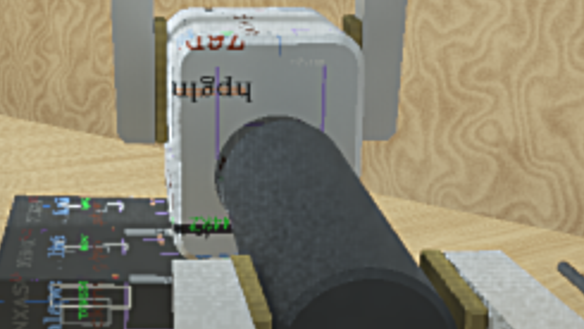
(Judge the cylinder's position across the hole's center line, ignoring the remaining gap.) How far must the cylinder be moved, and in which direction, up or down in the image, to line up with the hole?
2 mm down
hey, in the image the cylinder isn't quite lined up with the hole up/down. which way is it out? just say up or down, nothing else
up
